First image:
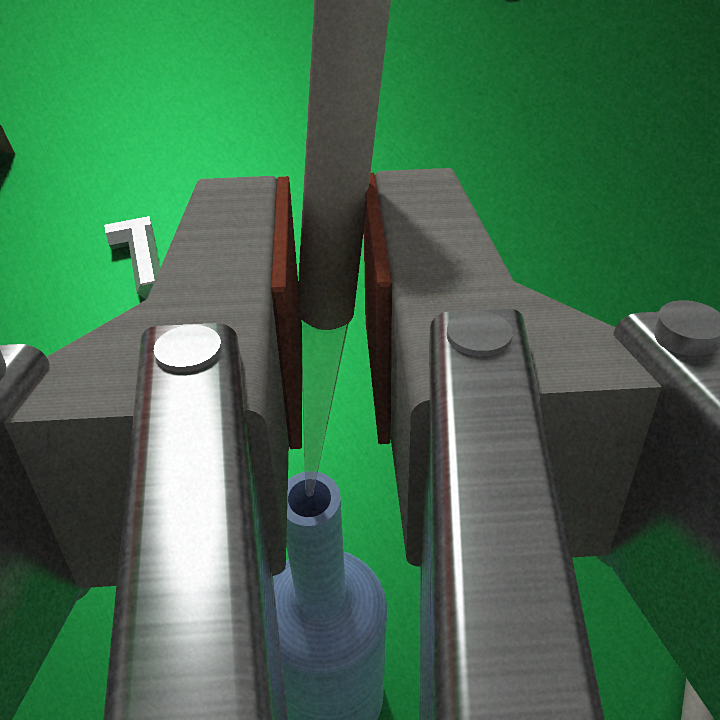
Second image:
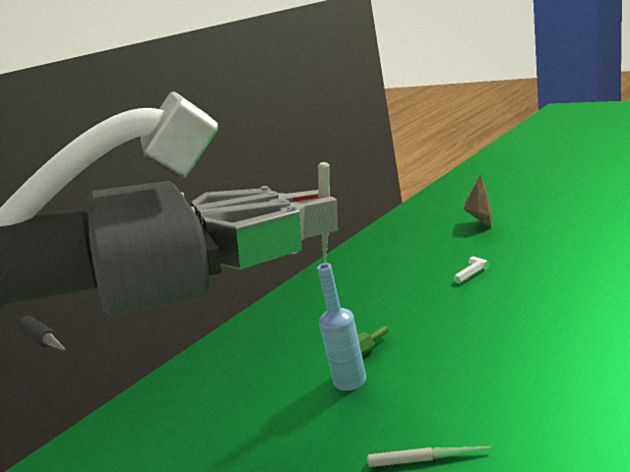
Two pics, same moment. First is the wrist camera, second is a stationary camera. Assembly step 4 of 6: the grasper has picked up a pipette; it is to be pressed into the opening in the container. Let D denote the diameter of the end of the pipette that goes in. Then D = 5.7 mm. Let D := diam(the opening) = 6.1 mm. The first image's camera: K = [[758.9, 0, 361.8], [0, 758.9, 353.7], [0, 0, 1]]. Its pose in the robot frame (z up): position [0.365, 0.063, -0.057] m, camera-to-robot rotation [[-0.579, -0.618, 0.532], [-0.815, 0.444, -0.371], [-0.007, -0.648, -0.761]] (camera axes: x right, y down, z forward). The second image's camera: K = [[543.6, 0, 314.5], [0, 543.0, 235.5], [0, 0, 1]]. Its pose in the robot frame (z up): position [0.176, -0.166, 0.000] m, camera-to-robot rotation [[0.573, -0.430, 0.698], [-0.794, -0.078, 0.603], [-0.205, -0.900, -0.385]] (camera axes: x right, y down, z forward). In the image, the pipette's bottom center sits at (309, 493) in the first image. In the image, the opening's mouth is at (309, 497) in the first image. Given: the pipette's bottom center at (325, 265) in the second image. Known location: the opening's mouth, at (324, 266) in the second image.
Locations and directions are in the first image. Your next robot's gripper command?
Swing the pipette's top 7° to the left and 8° nearer to the camera, pivoting on its bottom. Shift the pipette 0.6 mm nearer to the camera. Then guide it straight in.
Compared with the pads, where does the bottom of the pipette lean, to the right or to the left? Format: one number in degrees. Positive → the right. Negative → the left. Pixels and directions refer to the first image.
-7
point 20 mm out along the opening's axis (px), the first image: (299, 415)
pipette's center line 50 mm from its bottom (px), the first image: (337, 172)
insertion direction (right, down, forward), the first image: [0.01, 0.65, 0.76]
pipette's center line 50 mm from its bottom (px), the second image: (324, 193)
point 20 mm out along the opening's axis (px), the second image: (317, 238)
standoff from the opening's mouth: 0.3 mm
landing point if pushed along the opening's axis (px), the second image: (325, 266)
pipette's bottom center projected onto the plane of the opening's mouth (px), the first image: (309, 494)
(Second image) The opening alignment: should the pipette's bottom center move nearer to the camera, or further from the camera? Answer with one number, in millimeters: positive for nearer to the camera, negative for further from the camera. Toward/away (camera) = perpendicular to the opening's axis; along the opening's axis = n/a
0.2
